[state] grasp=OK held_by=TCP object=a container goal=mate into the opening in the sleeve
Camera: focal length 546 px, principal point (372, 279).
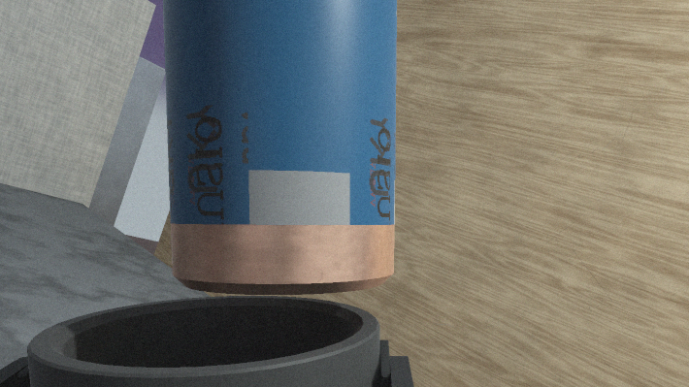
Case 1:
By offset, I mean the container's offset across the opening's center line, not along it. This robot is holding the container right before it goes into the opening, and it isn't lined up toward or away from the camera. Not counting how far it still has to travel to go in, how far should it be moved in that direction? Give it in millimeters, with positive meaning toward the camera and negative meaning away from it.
+3.7 mm

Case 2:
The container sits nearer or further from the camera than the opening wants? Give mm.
Further, 3.7 mm.

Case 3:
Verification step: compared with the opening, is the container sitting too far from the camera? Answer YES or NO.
YES

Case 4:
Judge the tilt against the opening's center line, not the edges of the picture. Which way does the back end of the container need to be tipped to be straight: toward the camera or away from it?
The back end needs to be tipped toward the camera.

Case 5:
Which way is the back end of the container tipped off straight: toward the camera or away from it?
The back end is tipped away from the camera.

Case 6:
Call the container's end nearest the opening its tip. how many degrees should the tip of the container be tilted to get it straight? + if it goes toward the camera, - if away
-2°

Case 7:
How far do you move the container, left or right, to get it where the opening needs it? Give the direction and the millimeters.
12.9 mm left
